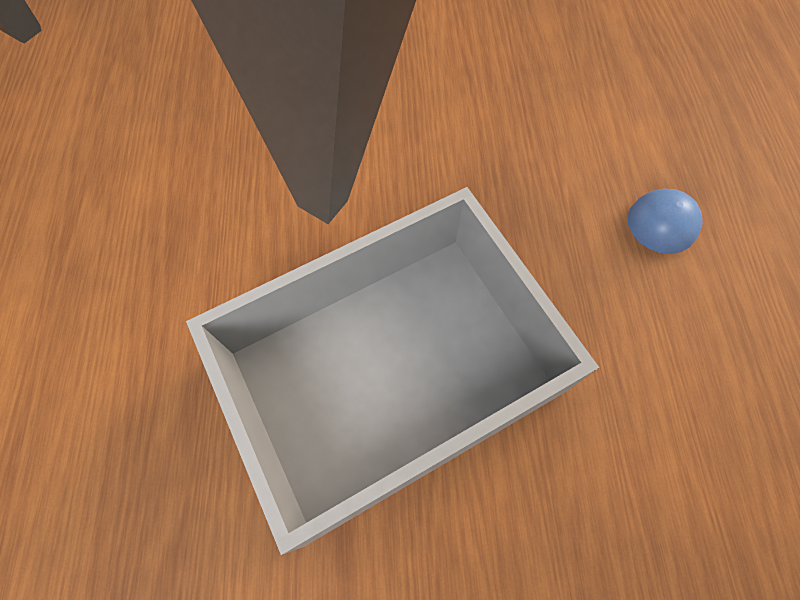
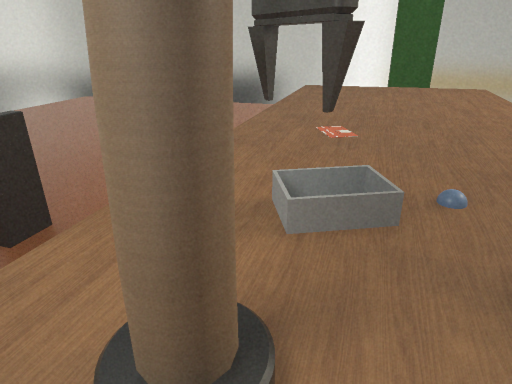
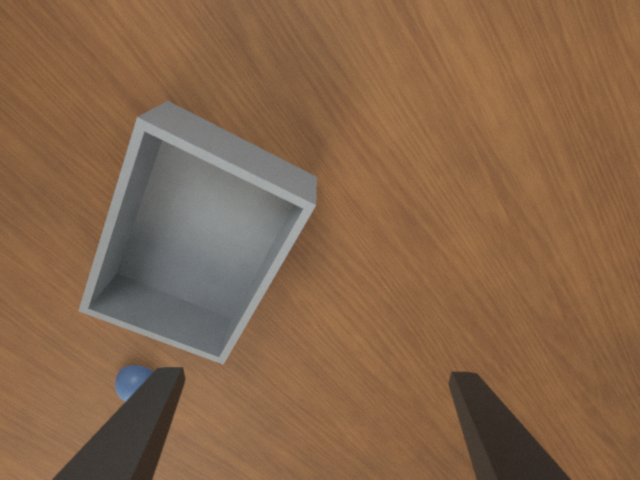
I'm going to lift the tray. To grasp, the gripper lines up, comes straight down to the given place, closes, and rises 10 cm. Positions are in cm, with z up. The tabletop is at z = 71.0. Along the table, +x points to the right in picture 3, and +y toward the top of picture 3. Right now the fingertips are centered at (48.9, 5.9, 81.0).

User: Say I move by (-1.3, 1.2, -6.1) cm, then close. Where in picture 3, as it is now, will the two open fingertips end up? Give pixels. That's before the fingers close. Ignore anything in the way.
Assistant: (192, 247) and (387, 250)

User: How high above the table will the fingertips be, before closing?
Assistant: 4.0 cm

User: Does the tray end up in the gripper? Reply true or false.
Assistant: false
